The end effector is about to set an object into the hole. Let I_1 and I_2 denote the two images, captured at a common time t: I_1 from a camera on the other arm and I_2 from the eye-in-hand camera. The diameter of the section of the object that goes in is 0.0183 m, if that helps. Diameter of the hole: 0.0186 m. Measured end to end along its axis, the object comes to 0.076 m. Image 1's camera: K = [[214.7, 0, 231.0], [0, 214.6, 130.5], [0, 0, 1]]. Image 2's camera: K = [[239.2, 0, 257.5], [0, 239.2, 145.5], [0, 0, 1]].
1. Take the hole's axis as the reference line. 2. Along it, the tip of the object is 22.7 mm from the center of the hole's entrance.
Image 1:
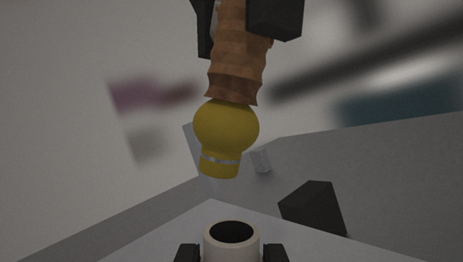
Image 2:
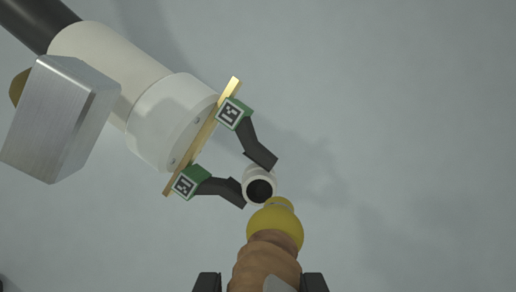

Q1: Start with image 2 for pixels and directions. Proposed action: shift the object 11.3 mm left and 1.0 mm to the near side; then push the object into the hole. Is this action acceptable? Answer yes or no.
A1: No. Swing the object's tail end 11 degrees right and 5 degrees to the near side, pivoting on its leading end. Then make that move, and push it straight in.
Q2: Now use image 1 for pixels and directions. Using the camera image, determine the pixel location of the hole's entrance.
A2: x=231, y=230
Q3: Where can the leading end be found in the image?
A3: x=217, y=171
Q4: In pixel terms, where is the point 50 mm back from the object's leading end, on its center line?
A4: x=238, y=59
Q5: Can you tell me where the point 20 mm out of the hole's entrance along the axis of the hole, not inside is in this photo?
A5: x=231, y=183
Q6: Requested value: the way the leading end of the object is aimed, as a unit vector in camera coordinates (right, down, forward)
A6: [-0.18, 0.97, 0.14]
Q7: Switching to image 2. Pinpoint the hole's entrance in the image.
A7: x=259, y=191
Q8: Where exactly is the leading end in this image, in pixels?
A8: x=278, y=208
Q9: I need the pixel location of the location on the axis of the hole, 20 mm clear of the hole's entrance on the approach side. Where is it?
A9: x=259, y=206
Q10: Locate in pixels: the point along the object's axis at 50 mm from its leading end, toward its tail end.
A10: x=266, y=283
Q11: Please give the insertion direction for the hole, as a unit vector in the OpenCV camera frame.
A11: [0.00, -0.26, 0.96]
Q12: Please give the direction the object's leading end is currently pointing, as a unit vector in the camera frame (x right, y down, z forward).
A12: [0.18, -0.36, 0.92]
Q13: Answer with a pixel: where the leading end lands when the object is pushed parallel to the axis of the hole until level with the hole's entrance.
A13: x=276, y=191
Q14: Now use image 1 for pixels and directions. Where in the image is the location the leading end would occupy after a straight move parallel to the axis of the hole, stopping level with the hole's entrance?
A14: x=218, y=220
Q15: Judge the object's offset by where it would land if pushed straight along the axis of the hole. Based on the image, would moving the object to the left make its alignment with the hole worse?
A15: Yes
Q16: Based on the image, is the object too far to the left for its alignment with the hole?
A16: Yes
